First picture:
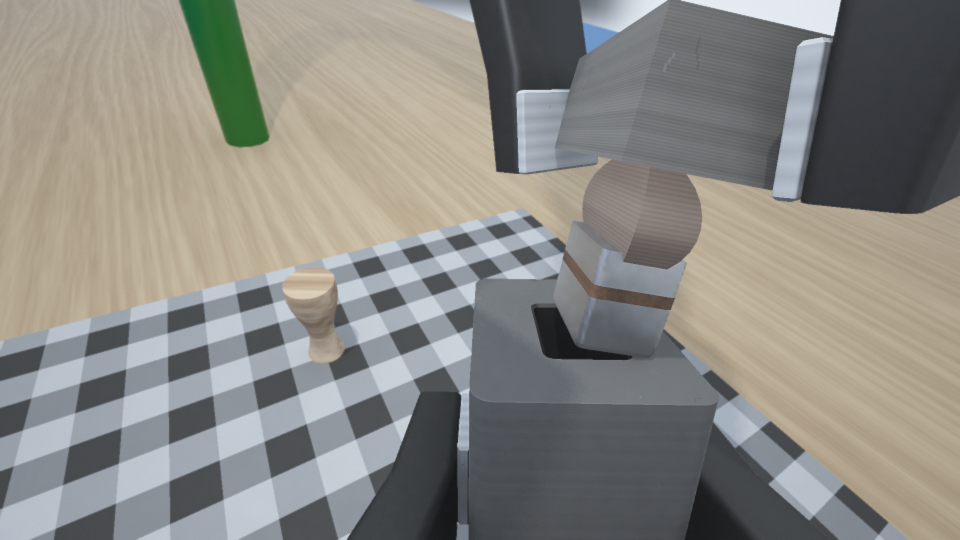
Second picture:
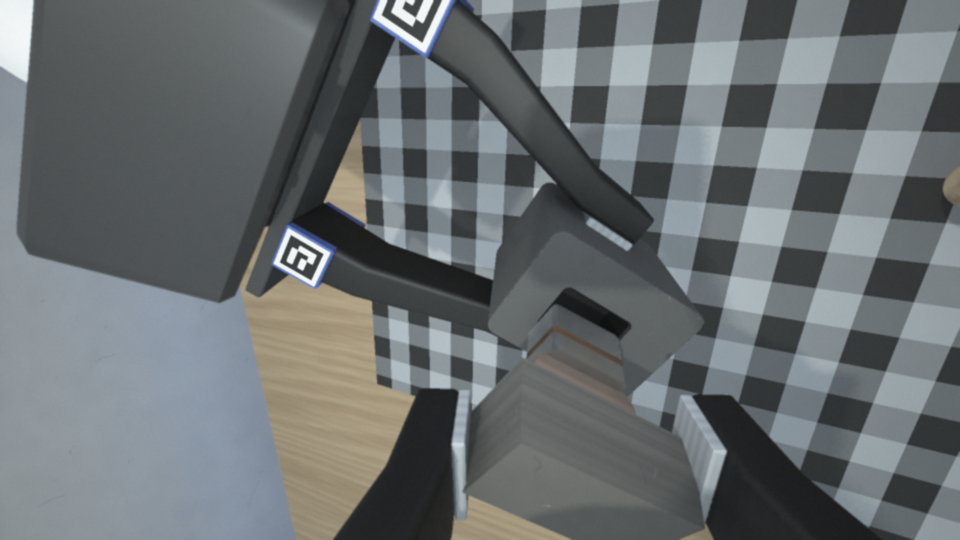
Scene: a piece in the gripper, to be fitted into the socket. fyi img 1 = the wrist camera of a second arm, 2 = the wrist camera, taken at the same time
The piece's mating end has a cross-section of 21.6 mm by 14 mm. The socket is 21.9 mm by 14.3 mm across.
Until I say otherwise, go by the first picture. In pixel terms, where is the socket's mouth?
(575, 327)
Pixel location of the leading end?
(596, 325)
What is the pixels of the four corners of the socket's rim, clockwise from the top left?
(533, 304), (597, 305), (630, 358), (547, 356)
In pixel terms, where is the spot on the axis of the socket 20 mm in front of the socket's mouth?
(585, 228)
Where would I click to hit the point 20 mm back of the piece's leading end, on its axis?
(627, 224)
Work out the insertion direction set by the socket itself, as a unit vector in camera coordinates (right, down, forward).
[-0.02, 0.95, 0.33]
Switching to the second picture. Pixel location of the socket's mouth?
(584, 325)
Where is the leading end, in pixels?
(572, 334)
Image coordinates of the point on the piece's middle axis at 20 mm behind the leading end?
(574, 391)
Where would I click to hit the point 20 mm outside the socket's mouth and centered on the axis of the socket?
(596, 372)
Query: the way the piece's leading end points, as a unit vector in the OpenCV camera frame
[0.15, -0.57, 0.81]
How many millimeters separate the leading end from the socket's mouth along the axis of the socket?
1.3 mm
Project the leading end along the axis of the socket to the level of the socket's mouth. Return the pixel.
(572, 331)
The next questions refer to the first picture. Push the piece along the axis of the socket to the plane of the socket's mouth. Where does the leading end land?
(596, 331)
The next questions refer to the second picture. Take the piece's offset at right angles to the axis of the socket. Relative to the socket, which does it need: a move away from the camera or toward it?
toward
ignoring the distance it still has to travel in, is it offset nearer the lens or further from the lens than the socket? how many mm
further from the lens, 1.4 mm
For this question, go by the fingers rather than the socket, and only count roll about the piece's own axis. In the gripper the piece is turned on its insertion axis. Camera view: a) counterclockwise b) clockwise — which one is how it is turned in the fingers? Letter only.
b
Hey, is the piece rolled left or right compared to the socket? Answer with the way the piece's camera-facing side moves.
Left
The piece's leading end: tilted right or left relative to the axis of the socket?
Right
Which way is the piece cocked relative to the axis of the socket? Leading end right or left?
Right
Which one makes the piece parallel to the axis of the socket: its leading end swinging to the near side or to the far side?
Far side
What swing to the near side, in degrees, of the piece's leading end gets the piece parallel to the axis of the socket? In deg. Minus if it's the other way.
-7
